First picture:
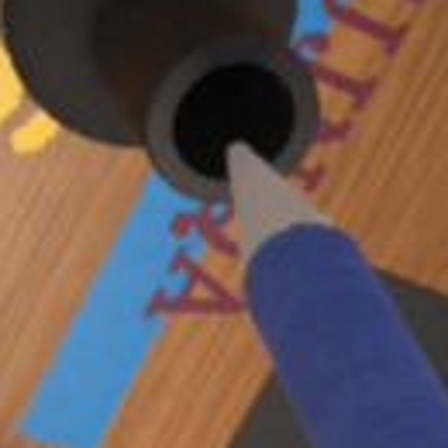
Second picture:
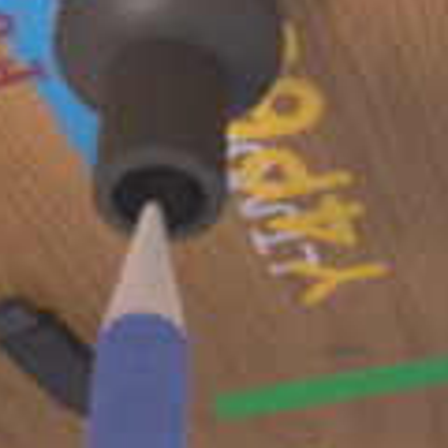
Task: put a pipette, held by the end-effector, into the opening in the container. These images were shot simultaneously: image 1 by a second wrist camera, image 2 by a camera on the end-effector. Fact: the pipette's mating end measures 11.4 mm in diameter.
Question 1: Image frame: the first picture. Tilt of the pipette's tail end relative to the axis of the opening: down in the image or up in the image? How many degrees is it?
Down, 2 degrees
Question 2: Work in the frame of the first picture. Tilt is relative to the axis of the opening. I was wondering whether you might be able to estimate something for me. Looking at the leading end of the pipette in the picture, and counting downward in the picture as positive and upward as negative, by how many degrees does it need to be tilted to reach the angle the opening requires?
+2°
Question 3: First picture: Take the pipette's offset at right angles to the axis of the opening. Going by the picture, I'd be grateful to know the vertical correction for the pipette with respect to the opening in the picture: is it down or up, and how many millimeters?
Up, 1.6 mm
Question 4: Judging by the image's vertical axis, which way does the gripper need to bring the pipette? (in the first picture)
Up
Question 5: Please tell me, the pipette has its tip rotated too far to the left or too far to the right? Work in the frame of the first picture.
Too far to the right.
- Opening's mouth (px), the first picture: [234, 122]
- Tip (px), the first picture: [237, 152]
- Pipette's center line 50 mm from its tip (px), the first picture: [377, 417]
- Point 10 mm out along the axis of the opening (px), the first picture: [261, 160]
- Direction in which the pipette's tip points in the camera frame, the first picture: [-0.36, -0.52, 0.77]
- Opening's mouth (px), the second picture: [159, 199]
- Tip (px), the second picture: [152, 209]
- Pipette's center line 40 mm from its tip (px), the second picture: [137, 425]
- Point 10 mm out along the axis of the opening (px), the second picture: [155, 247]
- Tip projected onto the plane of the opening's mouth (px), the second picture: [153, 191]
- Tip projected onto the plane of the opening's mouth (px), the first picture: [227, 137]
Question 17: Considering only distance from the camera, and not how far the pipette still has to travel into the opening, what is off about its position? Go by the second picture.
It is too close to the camera
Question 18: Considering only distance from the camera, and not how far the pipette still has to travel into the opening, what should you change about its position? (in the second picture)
Move it farther from the camera
